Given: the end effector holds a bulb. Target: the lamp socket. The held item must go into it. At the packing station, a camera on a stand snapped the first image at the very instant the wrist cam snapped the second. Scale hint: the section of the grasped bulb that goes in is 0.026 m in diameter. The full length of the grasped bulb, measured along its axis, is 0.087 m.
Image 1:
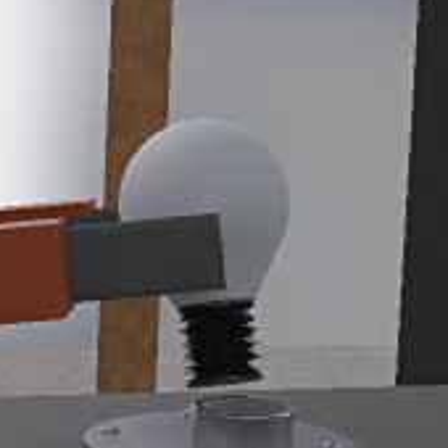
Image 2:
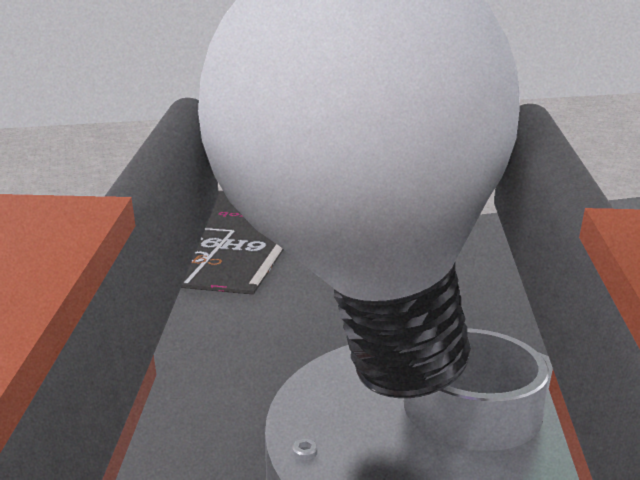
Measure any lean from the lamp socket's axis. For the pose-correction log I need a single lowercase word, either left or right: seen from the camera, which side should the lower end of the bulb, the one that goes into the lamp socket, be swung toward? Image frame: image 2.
left
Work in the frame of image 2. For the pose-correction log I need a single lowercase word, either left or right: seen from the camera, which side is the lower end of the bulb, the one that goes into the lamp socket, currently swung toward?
right
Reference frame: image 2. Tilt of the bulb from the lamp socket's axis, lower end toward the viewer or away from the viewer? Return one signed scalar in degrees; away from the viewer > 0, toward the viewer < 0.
11.8
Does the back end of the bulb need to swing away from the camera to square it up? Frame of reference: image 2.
Yes
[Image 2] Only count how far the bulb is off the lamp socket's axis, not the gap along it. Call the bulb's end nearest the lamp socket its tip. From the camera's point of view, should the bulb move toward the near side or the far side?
Toward the far side.
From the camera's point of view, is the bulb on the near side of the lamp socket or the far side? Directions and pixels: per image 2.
The near side.
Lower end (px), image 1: [224, 384]
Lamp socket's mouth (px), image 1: [244, 405]
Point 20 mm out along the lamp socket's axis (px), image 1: [247, 342]
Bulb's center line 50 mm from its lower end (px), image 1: [207, 231]
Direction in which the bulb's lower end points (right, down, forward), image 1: [0.12, 0.99, -0.13]
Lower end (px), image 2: [412, 360]
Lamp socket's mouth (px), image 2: [476, 360]
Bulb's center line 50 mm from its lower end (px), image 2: [367, 154]
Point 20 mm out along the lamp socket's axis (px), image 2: [484, 280]
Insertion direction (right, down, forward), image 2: [-0.01, 0.93, 0.36]
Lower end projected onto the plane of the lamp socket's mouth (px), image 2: [411, 374]
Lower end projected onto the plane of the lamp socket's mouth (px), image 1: [224, 394]
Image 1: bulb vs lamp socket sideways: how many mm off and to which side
7 mm, left
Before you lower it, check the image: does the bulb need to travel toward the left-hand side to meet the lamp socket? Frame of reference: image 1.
No
